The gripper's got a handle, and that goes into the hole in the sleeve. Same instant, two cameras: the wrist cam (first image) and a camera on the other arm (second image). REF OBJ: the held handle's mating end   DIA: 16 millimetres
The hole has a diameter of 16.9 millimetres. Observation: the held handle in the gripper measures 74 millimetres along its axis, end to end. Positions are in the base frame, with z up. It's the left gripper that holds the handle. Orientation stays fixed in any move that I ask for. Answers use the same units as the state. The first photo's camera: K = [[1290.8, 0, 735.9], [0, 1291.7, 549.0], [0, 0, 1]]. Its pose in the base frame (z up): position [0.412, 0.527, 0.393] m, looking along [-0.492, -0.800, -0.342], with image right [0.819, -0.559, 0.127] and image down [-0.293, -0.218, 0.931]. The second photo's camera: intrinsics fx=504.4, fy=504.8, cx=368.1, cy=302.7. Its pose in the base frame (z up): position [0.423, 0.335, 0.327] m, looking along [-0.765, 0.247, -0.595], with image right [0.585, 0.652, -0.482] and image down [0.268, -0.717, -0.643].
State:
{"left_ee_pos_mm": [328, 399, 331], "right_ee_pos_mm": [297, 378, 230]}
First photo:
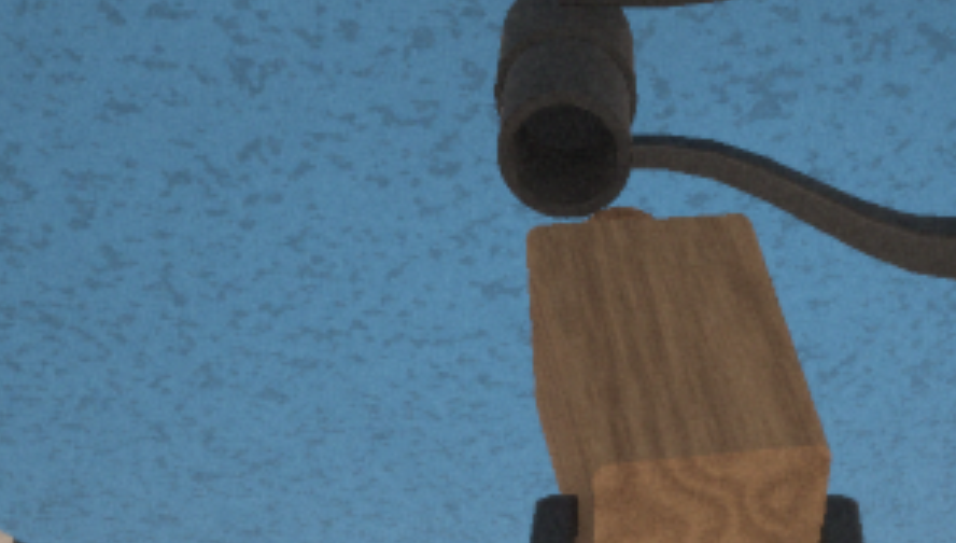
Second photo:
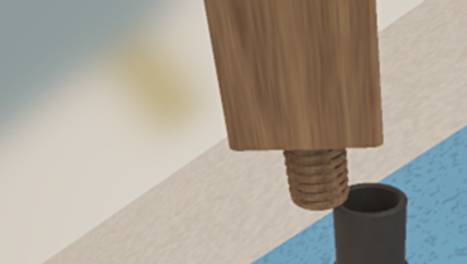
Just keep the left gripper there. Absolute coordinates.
[328, 399, 331]

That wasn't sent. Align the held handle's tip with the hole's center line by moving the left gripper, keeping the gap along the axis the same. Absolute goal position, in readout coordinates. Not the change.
[329, 413, 324]
